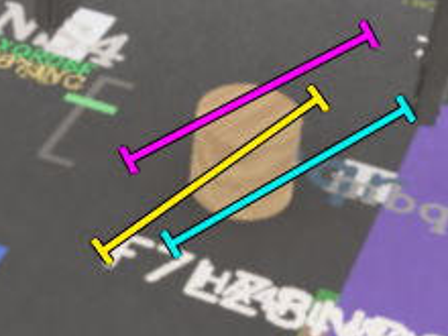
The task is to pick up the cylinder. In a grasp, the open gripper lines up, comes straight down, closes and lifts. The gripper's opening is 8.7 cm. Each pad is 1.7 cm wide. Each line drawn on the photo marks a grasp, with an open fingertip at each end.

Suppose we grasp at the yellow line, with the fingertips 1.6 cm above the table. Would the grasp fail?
No.
